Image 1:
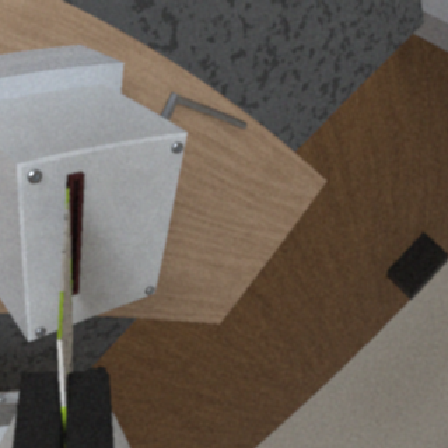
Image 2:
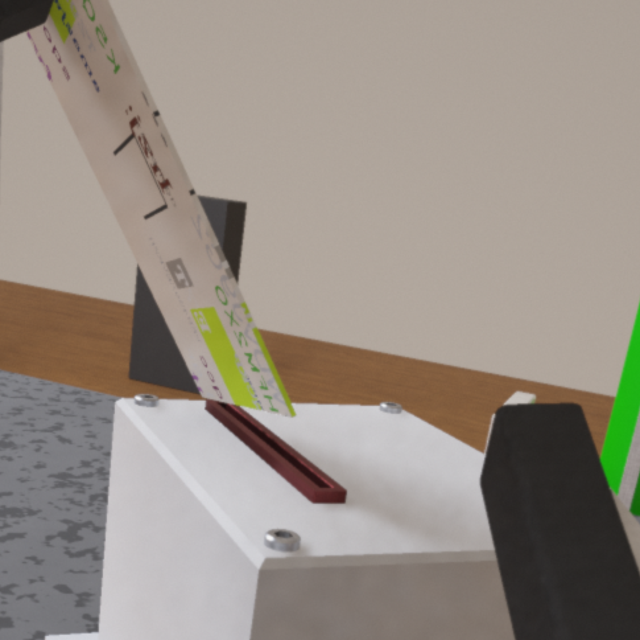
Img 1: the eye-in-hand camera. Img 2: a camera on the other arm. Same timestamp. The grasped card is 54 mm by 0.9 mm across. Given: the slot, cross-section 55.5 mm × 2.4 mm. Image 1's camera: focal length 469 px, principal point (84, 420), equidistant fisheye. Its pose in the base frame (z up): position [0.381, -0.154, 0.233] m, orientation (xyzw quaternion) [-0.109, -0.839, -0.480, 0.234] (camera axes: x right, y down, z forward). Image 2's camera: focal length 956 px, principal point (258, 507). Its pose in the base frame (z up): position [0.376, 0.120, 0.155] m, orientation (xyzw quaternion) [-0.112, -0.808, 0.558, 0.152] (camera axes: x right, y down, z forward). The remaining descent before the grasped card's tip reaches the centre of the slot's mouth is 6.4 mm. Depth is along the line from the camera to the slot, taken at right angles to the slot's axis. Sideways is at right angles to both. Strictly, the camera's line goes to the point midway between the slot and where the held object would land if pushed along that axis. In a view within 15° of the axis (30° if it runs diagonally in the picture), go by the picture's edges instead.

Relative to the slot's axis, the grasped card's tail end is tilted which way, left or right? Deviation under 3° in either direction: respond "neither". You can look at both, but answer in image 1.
left
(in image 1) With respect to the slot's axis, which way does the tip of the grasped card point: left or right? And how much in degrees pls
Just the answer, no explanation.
18° right
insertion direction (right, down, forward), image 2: [-0.12, 0.94, 0.33]
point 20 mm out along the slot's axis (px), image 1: (102, 271)
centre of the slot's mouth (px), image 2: (267, 438)
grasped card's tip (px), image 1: (69, 255)
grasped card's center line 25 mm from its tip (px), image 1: (68, 290)
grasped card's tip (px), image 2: (243, 405)
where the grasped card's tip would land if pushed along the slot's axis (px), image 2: (239, 438)
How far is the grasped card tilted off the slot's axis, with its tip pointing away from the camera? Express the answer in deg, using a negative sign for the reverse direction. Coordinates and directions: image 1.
26
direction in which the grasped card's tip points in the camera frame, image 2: [0.42, 0.86, 0.30]
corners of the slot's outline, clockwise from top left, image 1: (74, 180), (80, 179), (75, 292), (70, 293)
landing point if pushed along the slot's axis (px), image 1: (61, 246)
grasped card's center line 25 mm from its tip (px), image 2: (184, 281)
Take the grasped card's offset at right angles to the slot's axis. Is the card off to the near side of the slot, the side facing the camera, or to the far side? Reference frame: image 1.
near
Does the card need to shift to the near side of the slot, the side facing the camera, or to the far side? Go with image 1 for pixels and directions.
far
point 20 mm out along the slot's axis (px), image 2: (280, 334)
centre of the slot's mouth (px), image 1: (74, 241)
